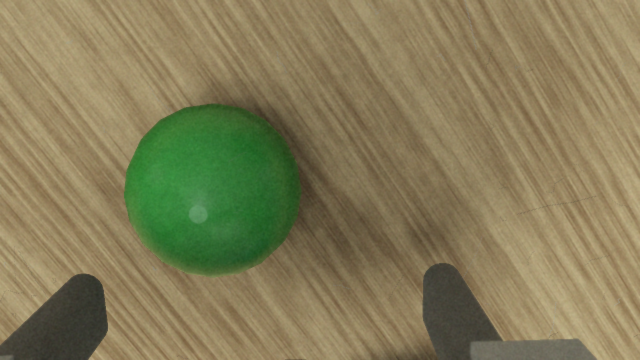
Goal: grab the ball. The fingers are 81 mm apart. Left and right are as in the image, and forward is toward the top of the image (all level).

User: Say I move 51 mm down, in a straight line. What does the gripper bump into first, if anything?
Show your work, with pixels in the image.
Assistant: Path of the gripper's tip: [264, 301] to [277, 237]
Height above the table: 43 mm to -8 mm
After 43 mm, a finger hits the table at [135, 224].
Answer: The table
